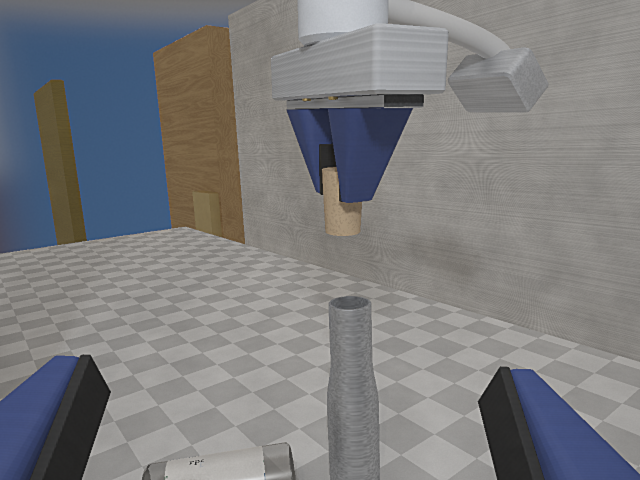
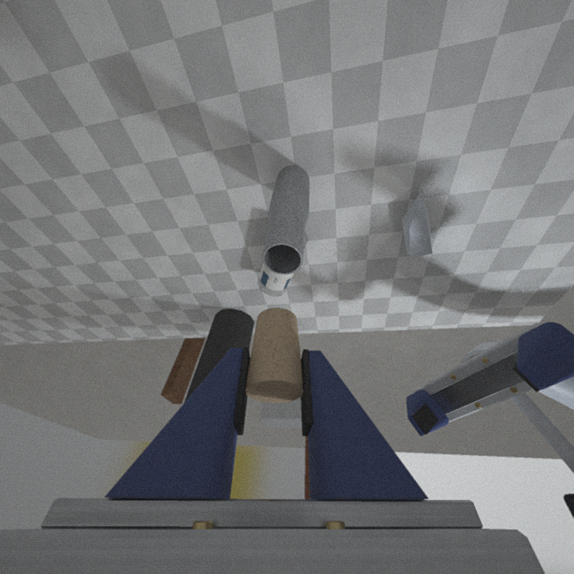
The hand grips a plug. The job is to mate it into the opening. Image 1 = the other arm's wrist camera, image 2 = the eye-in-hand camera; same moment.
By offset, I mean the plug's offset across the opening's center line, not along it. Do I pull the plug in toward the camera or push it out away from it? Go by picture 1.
Push it out away from the camera, 2.7 mm.
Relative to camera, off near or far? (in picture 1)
Near
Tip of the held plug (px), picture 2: (277, 320)
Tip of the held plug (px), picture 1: (342, 231)
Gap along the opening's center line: 45.5 mm
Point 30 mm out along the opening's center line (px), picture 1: (348, 255)
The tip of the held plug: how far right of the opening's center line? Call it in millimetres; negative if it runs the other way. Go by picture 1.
-2.9
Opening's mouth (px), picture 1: (349, 302)
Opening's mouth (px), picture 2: (282, 259)
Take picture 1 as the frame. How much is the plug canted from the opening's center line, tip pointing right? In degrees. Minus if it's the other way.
-1.9
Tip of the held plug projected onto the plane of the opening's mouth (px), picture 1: (345, 304)
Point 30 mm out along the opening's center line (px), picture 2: (278, 293)
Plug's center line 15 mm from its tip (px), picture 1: (342, 206)
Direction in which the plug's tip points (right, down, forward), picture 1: [0.01, 0.96, 0.27]
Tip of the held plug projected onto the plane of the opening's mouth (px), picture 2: (284, 264)
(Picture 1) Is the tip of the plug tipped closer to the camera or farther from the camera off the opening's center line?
Farther
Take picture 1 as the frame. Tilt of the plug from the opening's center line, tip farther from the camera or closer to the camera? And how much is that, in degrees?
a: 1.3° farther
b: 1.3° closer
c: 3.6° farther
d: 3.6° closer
c
